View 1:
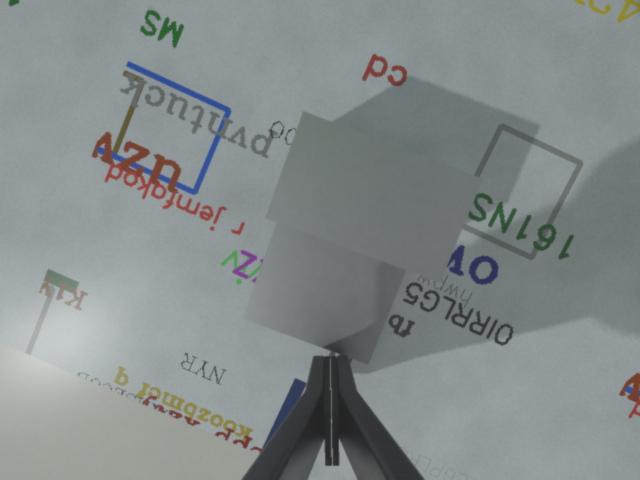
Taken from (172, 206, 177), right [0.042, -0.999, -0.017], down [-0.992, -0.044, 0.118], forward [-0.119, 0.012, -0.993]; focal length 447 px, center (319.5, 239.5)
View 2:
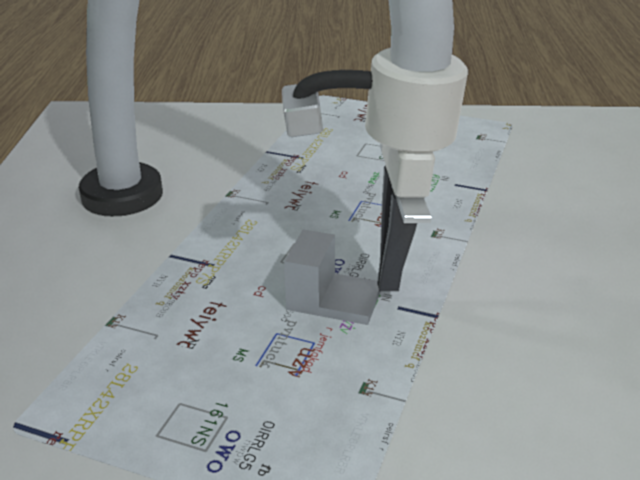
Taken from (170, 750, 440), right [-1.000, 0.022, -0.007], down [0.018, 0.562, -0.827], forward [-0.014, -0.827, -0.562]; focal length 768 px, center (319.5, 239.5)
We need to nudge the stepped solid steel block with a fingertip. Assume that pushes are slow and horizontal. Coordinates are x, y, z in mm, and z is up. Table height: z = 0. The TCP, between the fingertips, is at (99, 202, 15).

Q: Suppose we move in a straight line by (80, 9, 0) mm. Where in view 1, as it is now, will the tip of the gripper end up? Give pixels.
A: (314, 165)

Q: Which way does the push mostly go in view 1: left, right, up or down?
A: up

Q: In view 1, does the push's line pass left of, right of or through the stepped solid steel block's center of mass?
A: Left of it

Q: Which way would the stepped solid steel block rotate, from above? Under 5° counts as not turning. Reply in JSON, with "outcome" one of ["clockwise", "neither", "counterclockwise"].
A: {"outcome": "clockwise"}
